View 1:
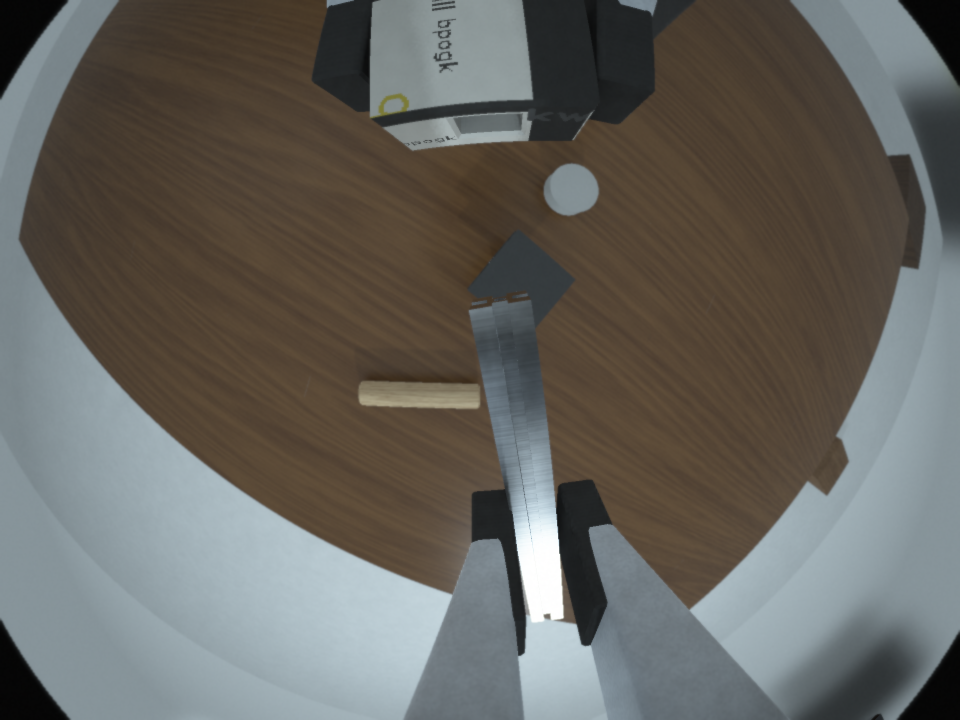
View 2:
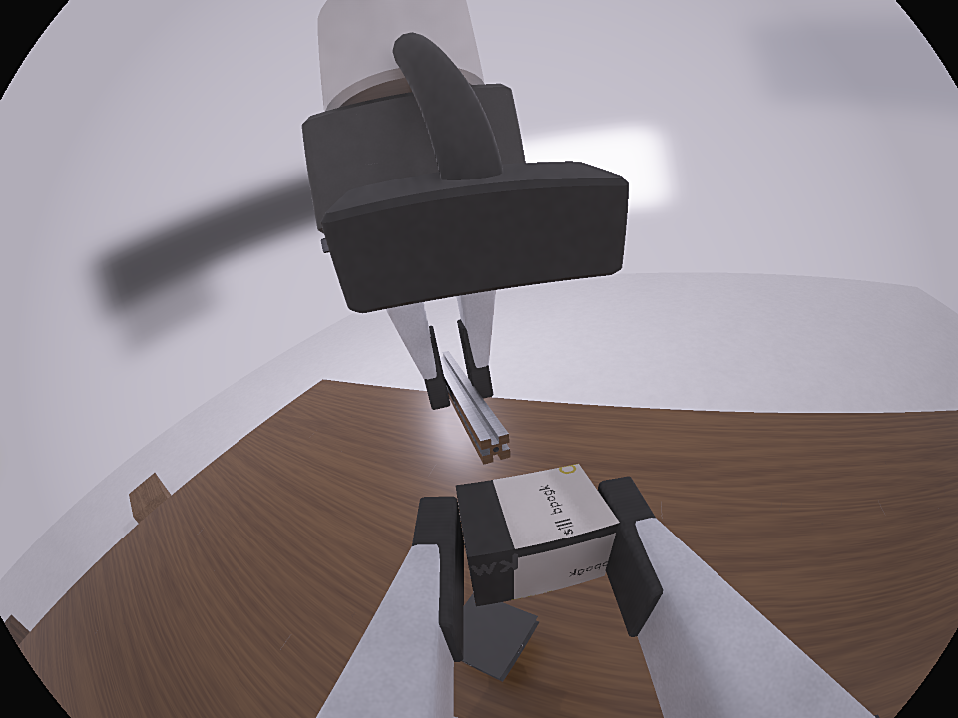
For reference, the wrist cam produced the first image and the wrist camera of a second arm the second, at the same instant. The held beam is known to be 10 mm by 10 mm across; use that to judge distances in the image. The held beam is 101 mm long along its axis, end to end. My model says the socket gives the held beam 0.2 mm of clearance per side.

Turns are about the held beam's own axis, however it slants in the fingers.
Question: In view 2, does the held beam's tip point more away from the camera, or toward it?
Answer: Toward
